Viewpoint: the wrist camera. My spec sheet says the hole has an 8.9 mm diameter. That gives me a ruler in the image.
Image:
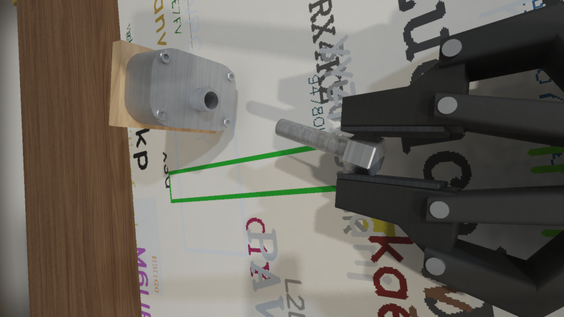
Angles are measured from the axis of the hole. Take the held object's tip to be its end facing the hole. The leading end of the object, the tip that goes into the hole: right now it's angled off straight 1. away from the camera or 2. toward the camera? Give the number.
1
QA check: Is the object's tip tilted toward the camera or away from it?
The tip is tilted 2° away from the camera.
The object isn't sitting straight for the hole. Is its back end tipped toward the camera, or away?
Toward
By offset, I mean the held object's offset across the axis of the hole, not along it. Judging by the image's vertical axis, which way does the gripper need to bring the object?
Up
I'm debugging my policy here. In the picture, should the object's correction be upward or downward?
Upward
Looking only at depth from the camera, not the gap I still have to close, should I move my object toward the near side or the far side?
Toward the near side.
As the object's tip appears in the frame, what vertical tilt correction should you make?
Tip tilted down
